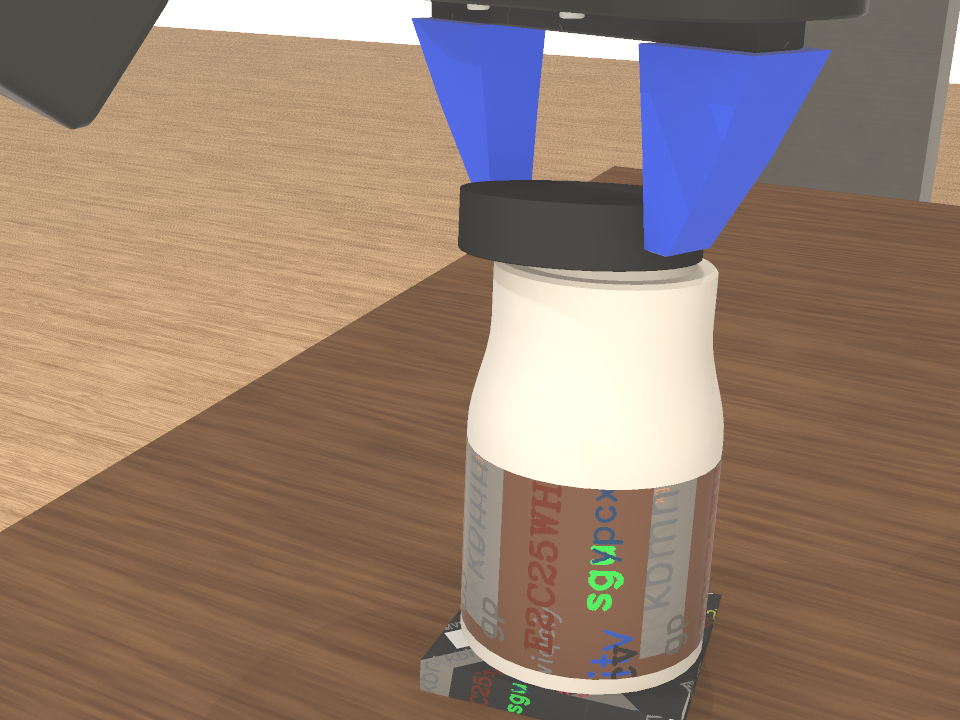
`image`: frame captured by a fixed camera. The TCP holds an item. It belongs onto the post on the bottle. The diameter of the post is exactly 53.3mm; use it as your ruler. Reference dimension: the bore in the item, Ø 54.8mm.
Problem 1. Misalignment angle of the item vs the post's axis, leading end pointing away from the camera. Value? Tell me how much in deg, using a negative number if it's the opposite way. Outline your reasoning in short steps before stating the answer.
Leading end at x=579, y=251
10 mm back along its center line: x=581, y=209
If it were straight, that would be at x=582, y=209
The difference has a component of 0.4 px farther from the camera
At about 0.68 px/mm, that's 0.4 / 0.68 = 0.6 mm
Its tail end leans asin(0.6 / 10) = 3° that way, so its leading end points closer to the camera
Answer: -3

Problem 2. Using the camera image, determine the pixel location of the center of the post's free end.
x=605, y=260

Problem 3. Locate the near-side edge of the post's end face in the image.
x=605, y=283

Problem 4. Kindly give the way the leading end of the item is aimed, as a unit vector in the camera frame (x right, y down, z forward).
[-0.04, 0.97, 0.23]

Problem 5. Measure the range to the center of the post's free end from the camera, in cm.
27.2 cm

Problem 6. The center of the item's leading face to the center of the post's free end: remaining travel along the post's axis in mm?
2.3 mm

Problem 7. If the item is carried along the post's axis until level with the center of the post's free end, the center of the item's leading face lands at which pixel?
x=578, y=260
